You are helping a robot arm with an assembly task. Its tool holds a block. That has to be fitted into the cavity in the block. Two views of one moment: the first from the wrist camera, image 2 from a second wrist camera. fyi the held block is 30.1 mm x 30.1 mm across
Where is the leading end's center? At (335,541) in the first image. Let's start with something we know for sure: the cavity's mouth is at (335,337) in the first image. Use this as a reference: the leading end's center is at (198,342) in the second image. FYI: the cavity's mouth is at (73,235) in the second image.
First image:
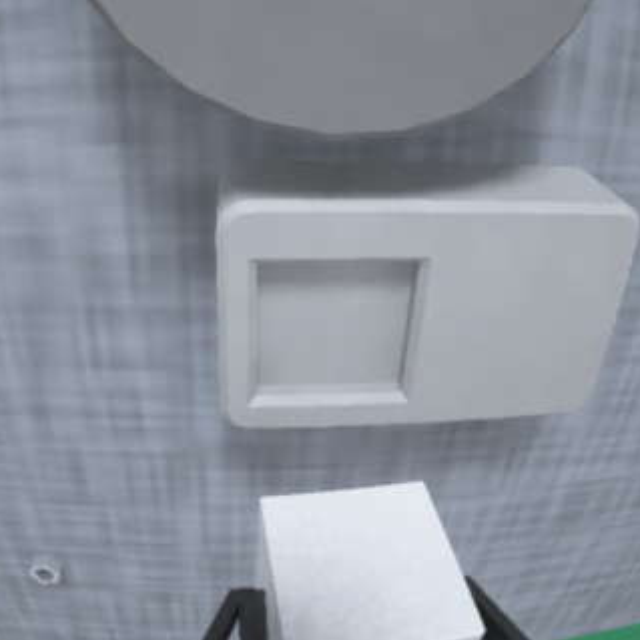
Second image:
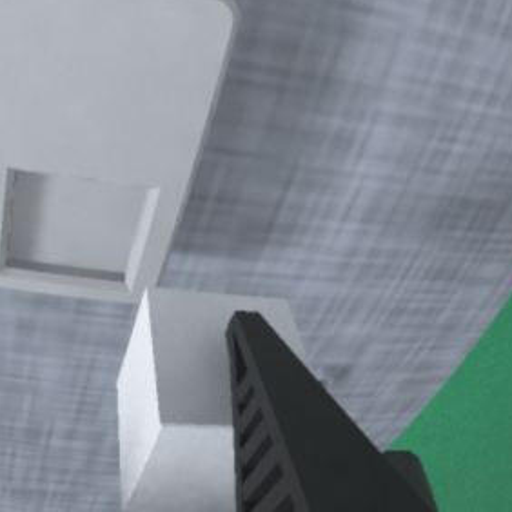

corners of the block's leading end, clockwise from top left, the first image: (262,497), (419,481), (395,576), (258,591)
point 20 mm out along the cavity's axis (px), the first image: (350,398)
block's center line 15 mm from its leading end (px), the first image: (351,603)
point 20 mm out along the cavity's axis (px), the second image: (70,294)
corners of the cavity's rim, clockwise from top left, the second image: (14,173), (151,192), (125,287), (4,271)
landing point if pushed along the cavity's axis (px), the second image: (185,252)
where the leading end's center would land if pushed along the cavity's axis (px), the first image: (320,441)

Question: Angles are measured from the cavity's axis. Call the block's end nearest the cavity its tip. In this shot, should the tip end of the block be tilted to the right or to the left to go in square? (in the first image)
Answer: It should be tilted to the right.

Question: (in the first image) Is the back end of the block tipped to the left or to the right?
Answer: right

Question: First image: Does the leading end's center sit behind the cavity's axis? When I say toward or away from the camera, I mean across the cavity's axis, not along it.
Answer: yes

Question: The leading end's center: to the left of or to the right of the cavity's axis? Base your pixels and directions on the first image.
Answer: left

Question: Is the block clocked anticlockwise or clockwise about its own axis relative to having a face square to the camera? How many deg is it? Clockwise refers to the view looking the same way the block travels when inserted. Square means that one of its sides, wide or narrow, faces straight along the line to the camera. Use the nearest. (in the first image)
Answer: 15° clockwise

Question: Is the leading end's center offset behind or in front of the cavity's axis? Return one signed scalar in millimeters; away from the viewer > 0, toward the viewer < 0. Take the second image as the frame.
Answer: 7.9

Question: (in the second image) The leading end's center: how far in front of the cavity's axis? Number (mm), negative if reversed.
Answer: -7.9
